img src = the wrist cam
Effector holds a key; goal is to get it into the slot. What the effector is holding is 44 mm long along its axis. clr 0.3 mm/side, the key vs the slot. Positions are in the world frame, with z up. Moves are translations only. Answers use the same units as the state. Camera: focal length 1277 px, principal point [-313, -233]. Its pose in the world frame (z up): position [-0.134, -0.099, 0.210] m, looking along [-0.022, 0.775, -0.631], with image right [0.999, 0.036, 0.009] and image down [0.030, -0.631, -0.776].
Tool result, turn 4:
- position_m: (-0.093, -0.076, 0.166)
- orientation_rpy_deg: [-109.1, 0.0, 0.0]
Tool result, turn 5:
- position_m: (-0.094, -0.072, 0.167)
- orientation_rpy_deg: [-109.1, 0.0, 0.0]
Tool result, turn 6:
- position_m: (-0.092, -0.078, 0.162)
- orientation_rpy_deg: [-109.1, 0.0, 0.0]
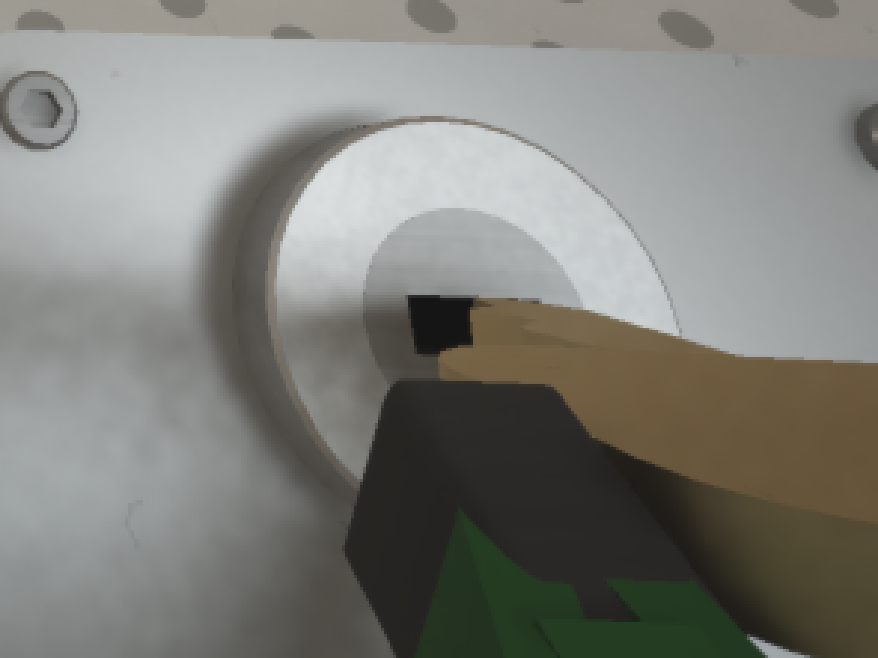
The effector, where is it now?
(-0.092, -0.078, 0.162)
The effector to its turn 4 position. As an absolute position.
(-0.093, -0.076, 0.166)
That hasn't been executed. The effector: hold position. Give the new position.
(-0.092, -0.078, 0.162)
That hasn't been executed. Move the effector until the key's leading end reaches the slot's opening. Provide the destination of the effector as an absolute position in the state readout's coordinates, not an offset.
(-0.092, -0.077, 0.160)
